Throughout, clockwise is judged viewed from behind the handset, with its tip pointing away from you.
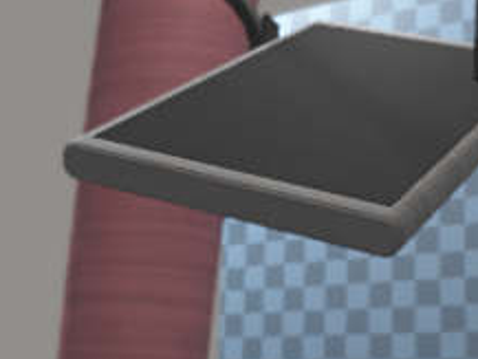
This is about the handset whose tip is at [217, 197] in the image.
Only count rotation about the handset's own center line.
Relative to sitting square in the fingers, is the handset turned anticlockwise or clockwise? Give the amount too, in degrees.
18 deg anticlockwise

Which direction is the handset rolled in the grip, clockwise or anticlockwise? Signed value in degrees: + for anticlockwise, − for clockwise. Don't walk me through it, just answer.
+18
